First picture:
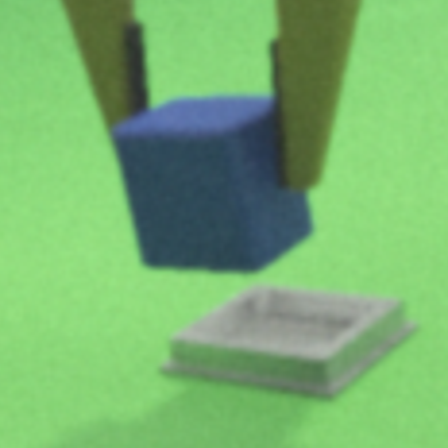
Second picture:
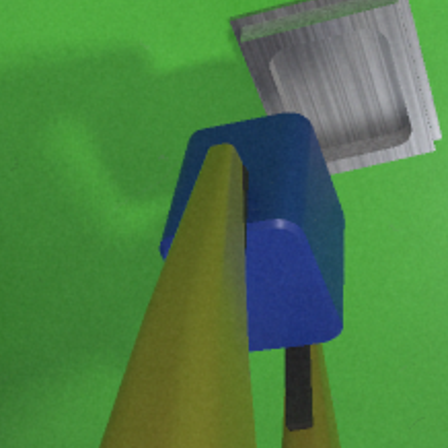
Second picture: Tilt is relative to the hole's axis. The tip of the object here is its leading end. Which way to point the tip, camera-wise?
Toward the camera.
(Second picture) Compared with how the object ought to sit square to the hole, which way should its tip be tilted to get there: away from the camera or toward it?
Toward it
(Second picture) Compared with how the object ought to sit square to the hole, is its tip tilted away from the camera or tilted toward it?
Away from the camera
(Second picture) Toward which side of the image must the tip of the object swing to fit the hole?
Left
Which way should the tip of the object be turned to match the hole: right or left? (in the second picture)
Left
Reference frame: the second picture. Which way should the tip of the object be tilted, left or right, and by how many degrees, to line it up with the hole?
Left, 3 degrees
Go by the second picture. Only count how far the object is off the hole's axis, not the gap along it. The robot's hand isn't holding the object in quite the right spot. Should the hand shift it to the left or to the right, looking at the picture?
It should shift it to the right.
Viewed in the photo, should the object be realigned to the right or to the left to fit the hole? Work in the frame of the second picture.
Right
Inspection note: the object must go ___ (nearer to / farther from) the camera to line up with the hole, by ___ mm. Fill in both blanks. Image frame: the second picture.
Nearer to, 3.4 mm
